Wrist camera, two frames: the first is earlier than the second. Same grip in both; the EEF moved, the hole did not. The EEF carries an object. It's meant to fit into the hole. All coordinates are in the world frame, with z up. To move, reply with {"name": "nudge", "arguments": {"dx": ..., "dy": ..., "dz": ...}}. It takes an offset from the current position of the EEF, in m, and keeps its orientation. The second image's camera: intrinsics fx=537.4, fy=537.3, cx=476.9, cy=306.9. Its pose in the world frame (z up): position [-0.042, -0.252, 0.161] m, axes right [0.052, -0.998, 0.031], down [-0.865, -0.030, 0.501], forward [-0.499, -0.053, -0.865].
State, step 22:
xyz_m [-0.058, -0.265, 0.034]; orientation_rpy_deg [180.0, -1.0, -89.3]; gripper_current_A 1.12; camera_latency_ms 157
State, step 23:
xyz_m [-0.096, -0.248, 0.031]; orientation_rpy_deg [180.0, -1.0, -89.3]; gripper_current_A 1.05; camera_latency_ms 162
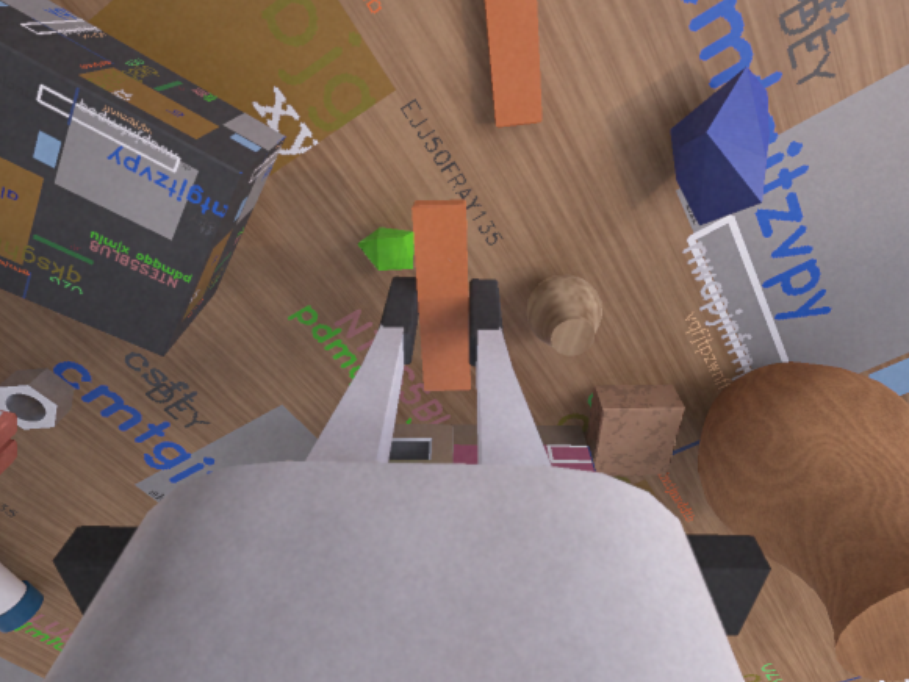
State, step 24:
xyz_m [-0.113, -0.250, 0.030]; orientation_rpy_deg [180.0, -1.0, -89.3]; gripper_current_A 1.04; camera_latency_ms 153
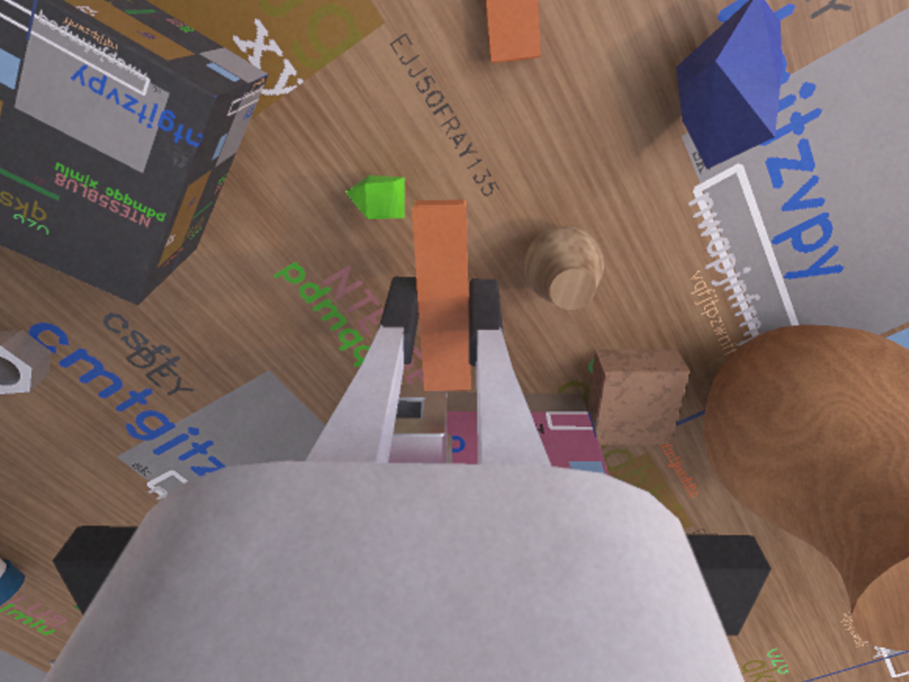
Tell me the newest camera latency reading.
153 ms
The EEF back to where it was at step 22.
{"name": "nudge", "arguments": {"dx": 0.055, "dy": -0.015, "dz": 0.004}}
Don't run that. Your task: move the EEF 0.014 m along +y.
{"name": "nudge", "arguments": {"dx": 0.000, "dy": 0.014, "dz": 0.000}}
